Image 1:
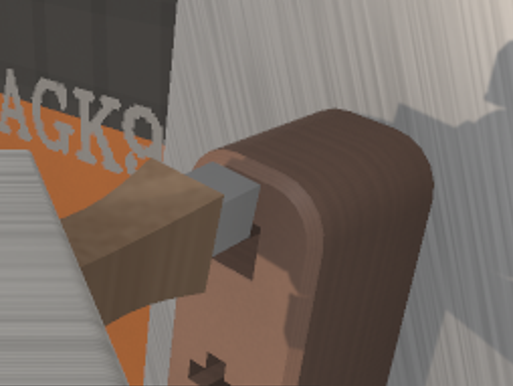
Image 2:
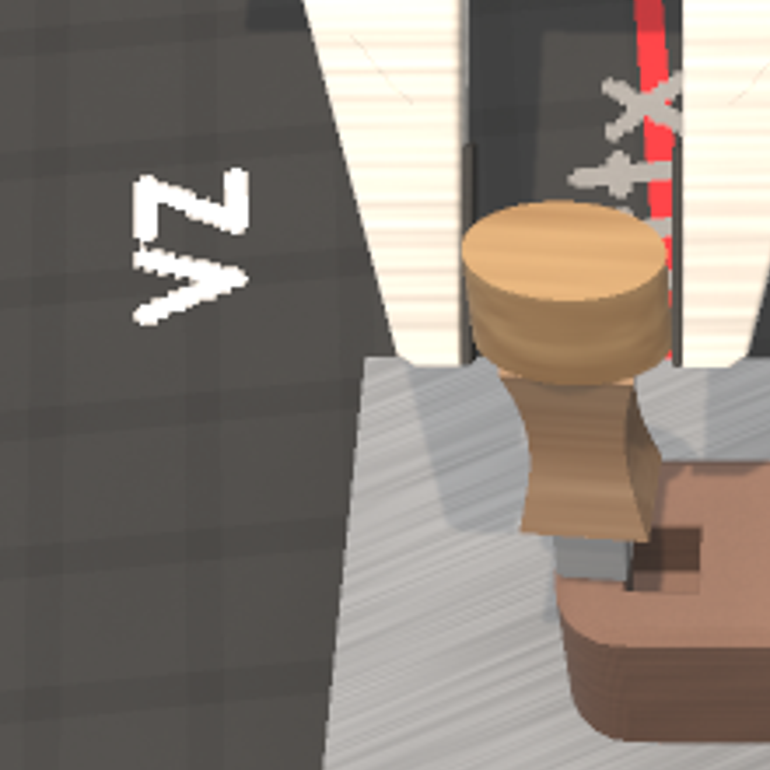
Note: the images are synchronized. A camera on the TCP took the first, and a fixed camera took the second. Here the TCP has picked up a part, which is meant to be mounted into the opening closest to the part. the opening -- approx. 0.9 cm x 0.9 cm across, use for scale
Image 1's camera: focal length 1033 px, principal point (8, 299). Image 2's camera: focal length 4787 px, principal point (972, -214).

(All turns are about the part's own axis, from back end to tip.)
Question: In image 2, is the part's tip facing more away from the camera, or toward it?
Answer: away

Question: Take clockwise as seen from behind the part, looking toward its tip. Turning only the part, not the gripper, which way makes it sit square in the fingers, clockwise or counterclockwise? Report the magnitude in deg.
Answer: 4.3 deg counterclockwise

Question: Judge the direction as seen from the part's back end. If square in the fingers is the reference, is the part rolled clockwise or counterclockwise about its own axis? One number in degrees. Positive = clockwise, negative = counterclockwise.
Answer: +4.3
